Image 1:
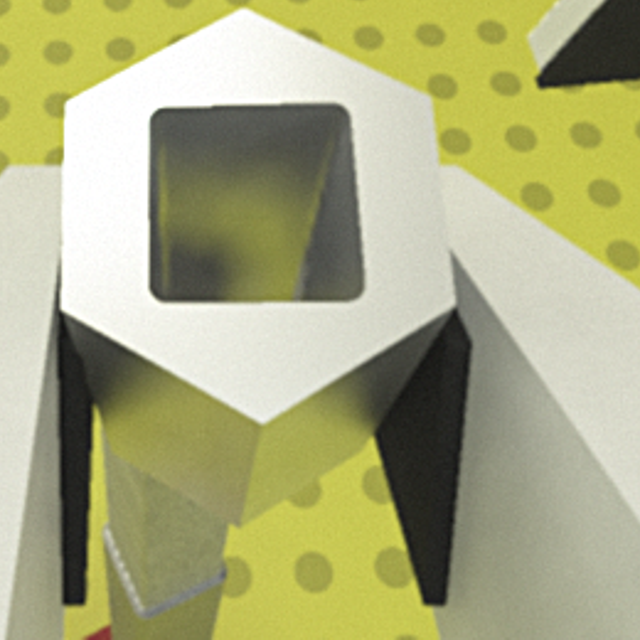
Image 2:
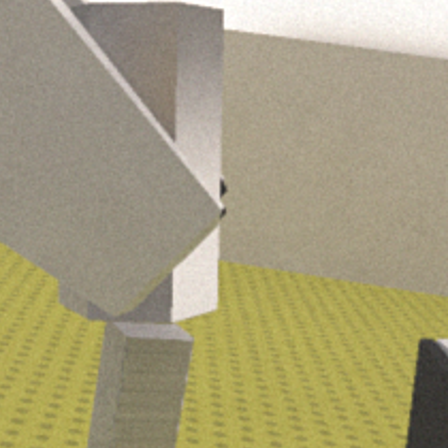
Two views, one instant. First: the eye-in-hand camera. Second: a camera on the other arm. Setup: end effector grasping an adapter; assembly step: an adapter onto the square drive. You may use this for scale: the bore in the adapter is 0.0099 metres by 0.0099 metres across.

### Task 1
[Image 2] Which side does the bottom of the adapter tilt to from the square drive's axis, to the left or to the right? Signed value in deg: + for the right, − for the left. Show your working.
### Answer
Bottom at (136, 308)
30 mm back along its center line: (140, 71)
If it were straight, that would be at (173, 74)
The difference has a component of 33.8 px to the left
At about 8.1 px/mm, that's 33.8 / 8.1 = 4.2 mm
Its rear end leans asin(4.2 / 30) = 8° that way, so its bottom points to the right
Answer: 8
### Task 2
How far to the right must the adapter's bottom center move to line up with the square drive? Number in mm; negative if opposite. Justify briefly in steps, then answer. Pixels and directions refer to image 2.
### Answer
Bottom at (136, 308), square drive at (149, 327)
Gap along the axis ≈ 3.4 mm
Pushed straight on, it lands at (132, 333)
Its miss has a component of 15.8 px to the left
Scale that way ≈ 7.64 px/mm
Offset = 15.8 / 7.64 = 2.1 mm
Answer: 2.1
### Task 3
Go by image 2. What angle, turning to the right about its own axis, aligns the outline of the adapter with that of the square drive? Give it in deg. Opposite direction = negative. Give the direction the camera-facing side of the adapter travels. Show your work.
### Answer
Across its bottom, its midline runs from (63, 305) to (211, 311)
Matched to the square drive, that would run from (64, 312) to (205, 304)
So it's rolled about 25° to the left
Answer: 25
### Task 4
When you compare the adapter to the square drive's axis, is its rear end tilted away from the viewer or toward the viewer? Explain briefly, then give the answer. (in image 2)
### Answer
If it were straight, the adapter would be seen about 75° from end-on
It's seen about 78° from end-on
Its rear end leans 78 - 75 = 3° away from the viewer, so its bottom points toward the viewer
Answer: Away
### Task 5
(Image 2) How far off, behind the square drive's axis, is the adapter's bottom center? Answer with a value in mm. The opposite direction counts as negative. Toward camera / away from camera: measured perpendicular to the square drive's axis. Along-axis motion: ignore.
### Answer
-4.2
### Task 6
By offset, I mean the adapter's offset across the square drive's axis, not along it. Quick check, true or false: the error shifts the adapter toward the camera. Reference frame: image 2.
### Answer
True
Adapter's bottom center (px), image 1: (233, 379)
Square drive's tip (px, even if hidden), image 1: (174, 372)
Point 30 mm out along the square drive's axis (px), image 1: (184, 177)
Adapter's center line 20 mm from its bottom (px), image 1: (241, 303)
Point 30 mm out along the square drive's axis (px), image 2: (185, 102)
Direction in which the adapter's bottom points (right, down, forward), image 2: [-0.01, 0.99, 0.13]
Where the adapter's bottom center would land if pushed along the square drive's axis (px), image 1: (231, 396)
